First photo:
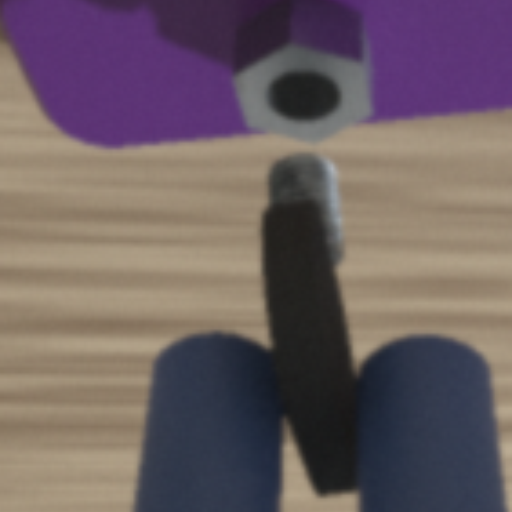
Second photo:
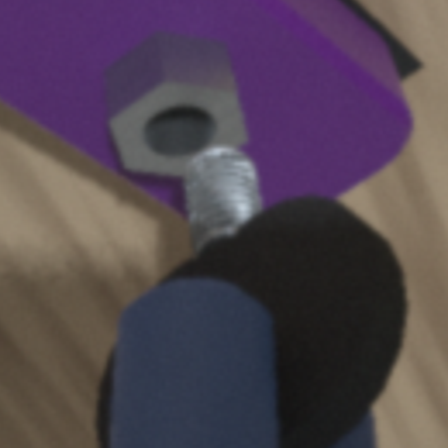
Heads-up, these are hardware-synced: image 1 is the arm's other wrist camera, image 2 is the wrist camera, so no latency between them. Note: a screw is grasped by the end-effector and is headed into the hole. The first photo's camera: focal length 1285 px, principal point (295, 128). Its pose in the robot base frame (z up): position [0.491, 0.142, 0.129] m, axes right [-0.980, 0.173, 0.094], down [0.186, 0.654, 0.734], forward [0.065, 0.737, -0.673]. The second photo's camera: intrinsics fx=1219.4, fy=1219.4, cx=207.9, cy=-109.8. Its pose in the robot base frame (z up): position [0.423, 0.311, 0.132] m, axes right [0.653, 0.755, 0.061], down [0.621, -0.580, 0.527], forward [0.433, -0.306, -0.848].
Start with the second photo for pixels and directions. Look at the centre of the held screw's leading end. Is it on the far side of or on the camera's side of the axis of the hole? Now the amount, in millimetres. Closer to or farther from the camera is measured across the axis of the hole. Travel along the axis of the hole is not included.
camera's side, 2 mm
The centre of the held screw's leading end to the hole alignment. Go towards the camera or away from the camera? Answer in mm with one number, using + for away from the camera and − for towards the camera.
2
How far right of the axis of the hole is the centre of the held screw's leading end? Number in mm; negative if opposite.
4
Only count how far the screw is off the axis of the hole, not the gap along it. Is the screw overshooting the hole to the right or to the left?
right
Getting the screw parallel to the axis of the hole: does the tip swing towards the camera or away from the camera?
towards
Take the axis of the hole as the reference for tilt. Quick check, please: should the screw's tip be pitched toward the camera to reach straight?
Yes
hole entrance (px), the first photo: (303, 96)
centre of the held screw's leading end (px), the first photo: (301, 173)
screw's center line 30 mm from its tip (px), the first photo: (321, 410)
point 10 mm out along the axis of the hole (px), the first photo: (302, 163)
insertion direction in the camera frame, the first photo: [0.02, -0.75, 0.66]
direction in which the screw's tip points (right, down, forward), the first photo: [-0.06, -0.75, 0.66]
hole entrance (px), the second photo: (179, 131)
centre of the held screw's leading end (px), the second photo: (219, 172)
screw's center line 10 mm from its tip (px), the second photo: (229, 242)
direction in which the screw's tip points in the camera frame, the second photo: [-0.10, -0.54, 0.84]
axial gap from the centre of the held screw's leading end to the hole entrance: 8 mm
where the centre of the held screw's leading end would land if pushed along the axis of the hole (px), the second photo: (209, 117)
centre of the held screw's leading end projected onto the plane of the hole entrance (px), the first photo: (302, 119)
